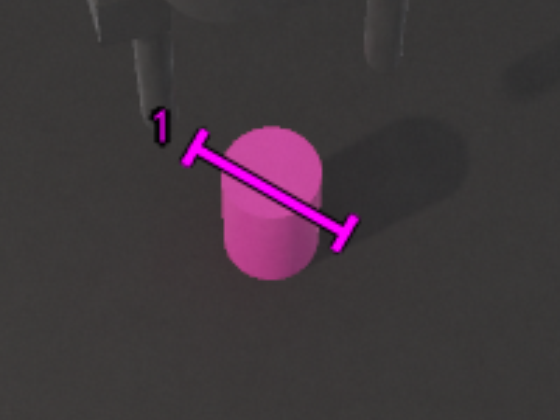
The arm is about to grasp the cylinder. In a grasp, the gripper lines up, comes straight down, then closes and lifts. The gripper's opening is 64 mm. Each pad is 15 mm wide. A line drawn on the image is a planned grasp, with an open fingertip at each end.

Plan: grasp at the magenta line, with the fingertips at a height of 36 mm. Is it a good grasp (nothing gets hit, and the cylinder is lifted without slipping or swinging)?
Yes
